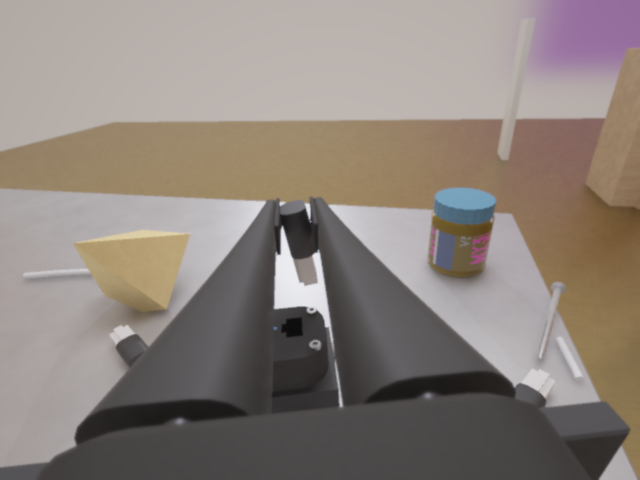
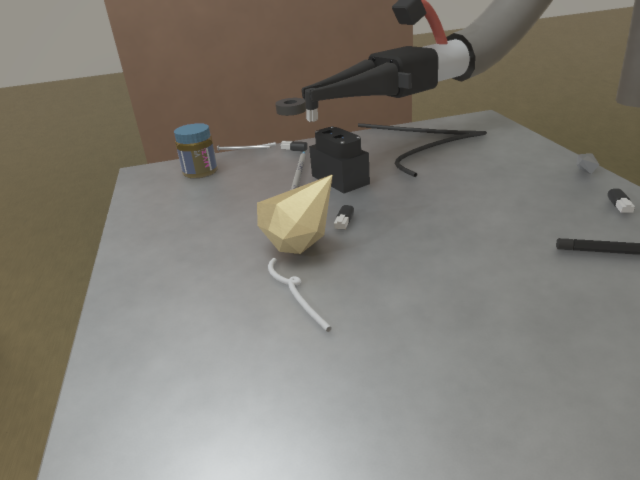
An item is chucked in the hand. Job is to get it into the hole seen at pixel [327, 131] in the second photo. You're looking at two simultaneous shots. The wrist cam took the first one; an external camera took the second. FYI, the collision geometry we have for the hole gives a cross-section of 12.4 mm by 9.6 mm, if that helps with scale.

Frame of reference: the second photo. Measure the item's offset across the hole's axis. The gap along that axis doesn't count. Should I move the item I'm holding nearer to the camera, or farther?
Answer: I should move it nearer.
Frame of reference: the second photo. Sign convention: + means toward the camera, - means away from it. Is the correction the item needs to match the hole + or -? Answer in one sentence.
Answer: The correction is +.
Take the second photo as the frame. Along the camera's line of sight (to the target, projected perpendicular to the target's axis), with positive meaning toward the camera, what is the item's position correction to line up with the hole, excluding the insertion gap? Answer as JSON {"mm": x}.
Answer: {"mm": 0.8}
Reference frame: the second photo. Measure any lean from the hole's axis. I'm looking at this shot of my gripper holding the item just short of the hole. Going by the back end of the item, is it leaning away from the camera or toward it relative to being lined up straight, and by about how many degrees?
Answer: Toward the camera, 7°
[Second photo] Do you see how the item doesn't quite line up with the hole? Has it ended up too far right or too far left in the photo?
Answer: It's ended up too far left.
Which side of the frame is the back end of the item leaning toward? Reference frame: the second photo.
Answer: Right
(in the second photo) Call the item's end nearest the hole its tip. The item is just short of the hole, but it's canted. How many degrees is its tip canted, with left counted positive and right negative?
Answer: +3°
